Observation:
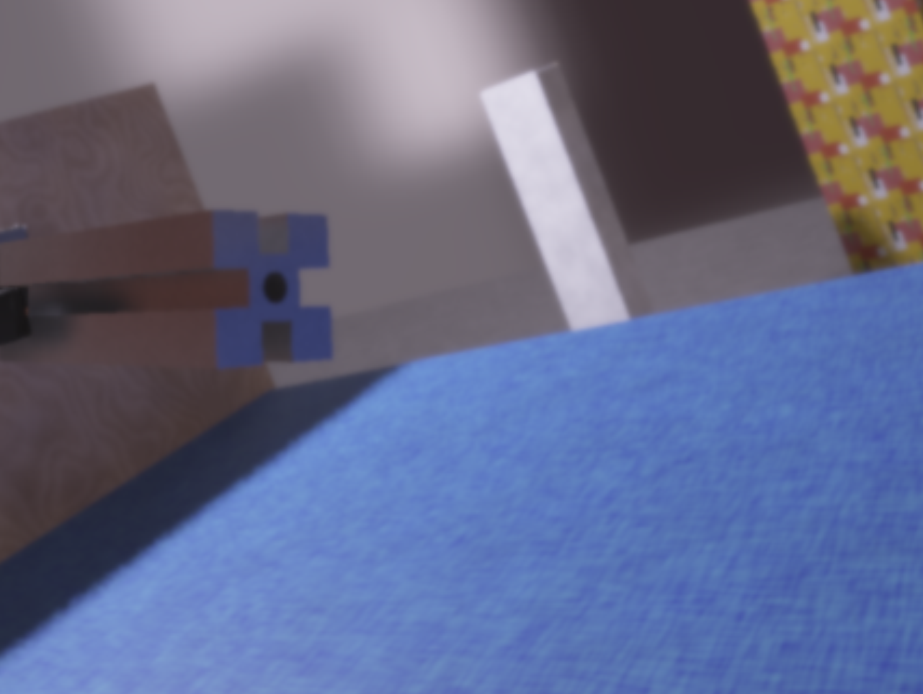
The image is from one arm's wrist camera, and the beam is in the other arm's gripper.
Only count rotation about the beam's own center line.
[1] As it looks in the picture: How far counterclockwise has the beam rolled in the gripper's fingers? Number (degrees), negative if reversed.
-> -13.5

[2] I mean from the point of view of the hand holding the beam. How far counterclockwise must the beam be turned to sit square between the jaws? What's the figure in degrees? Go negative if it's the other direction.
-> -13.5

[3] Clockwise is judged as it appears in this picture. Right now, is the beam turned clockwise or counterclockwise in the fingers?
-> Clockwise

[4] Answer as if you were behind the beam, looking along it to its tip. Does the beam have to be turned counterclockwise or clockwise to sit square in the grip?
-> Clockwise
